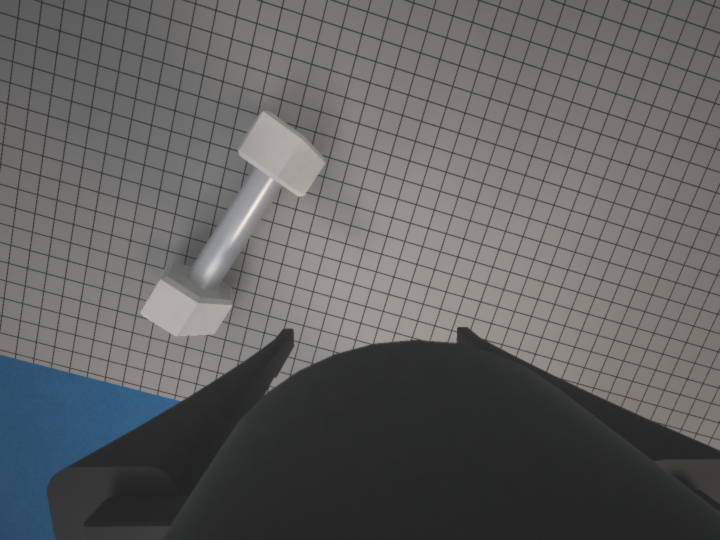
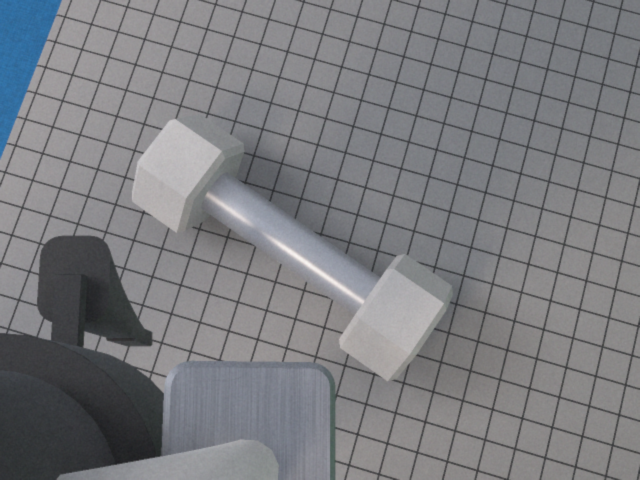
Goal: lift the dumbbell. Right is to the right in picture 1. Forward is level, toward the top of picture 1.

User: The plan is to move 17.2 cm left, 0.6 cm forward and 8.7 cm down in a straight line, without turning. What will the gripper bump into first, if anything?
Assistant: The dumbbell
